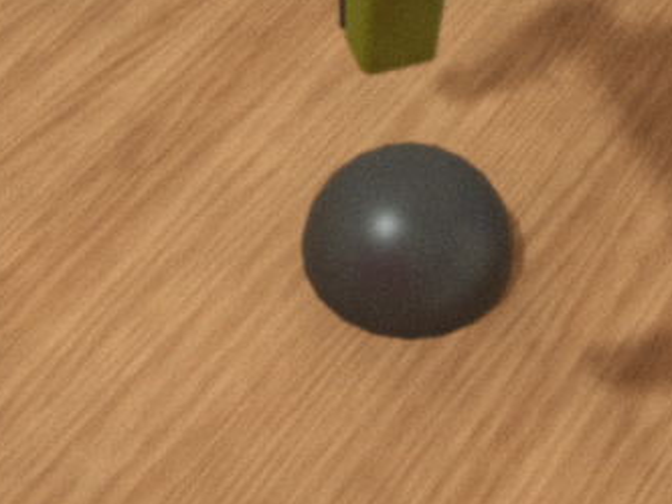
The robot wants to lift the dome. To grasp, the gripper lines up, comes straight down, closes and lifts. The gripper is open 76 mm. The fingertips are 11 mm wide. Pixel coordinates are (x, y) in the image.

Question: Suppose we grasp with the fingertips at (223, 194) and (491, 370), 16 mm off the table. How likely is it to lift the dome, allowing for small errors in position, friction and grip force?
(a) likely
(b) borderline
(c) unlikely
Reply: c
